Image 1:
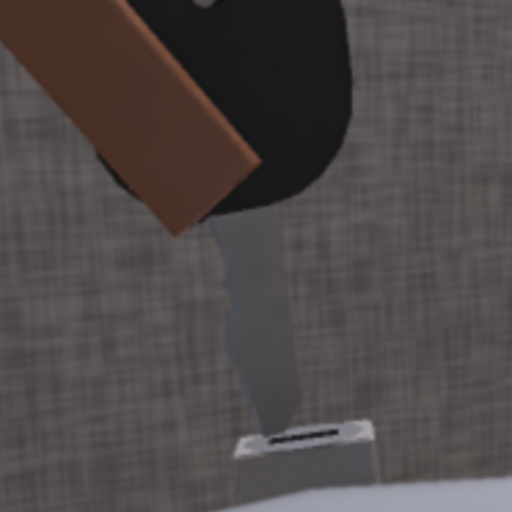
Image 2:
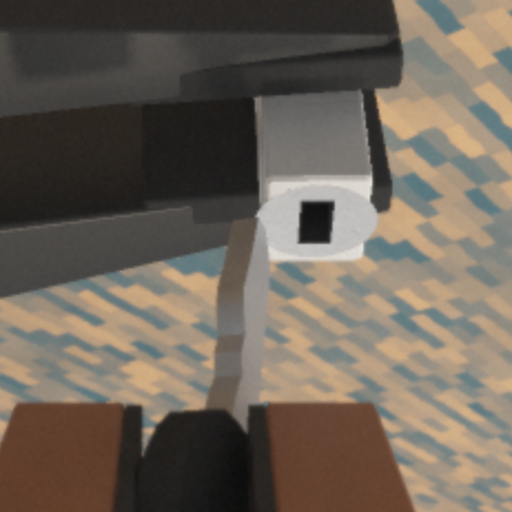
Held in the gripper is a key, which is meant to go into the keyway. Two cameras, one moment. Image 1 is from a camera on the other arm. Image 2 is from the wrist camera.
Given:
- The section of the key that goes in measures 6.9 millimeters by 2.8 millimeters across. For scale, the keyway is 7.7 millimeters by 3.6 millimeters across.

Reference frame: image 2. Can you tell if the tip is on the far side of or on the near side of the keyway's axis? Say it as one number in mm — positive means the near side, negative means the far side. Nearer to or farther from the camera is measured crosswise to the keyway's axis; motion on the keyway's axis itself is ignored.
3.5

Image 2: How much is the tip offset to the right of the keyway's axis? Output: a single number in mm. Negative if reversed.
-6.9

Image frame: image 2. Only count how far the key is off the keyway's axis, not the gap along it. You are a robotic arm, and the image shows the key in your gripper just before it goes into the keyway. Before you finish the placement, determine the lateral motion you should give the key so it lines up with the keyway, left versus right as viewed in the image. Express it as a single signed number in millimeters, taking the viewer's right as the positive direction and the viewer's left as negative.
+6.9 mm

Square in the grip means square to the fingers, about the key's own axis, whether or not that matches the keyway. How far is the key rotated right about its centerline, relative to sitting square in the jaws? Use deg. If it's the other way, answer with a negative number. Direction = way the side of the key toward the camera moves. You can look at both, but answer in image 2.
-21

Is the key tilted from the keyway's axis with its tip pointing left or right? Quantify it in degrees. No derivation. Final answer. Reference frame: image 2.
right, 7 degrees

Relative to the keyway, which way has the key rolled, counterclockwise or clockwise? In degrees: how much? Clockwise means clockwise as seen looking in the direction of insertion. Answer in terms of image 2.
counterclockwise, 20 degrees

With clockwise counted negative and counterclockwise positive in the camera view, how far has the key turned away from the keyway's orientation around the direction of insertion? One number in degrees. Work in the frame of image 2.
+20°
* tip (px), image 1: [270, 432]
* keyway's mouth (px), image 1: [303, 437]
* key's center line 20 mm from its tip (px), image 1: [241, 237]
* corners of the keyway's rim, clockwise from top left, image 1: [268, 439], [338, 429], [338, 435], [267, 445]
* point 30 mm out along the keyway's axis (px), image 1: [261, 150]
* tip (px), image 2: [249, 224]
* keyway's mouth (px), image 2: [315, 222]
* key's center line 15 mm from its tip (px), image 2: [235, 357]
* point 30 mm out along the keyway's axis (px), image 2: [340, 504]
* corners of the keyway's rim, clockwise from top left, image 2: [300, 200], [335, 200], [330, 242], [297, 243]
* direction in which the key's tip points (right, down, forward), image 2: [0.11, -0.71, 0.70]
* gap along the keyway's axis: 2.3 mm
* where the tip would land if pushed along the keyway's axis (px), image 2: [248, 206]
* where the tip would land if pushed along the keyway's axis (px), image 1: [273, 454]
